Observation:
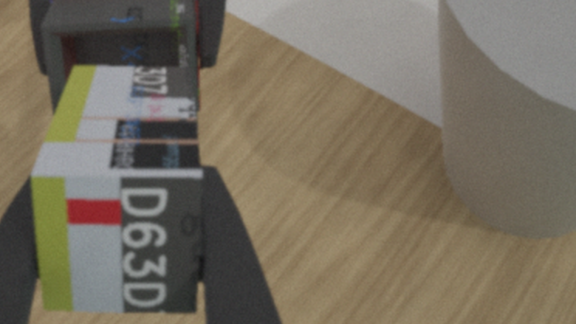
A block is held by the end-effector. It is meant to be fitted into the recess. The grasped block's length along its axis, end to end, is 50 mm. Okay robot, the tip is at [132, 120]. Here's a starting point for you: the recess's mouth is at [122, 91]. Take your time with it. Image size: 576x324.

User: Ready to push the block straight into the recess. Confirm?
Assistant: Not yet. Swing the block's rear end 6.7° away from the camera, pivoting on its tip. Twist it 3.6° counterclockwise, as seen from its rear end. Shift the block 2.8 mm left. Then push it straight in.
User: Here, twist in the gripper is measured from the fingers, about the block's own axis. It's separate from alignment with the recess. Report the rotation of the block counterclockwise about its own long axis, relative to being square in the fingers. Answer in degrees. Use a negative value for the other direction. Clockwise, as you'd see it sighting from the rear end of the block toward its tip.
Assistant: 0.0
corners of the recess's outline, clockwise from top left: [58, 40], [178, 34], [182, 138], [72, 143]
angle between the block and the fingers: 8.0°
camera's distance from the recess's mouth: 16.1 cm
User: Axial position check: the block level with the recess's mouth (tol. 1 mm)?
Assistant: no
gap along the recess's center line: 14.5 mm
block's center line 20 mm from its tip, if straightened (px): [127, 172]
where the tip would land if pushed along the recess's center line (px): [134, 90]
